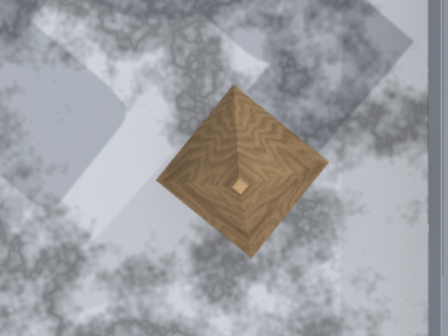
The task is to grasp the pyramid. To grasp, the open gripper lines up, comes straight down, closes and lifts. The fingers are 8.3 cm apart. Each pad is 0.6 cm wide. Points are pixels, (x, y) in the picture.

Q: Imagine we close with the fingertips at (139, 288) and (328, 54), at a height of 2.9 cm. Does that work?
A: Yes
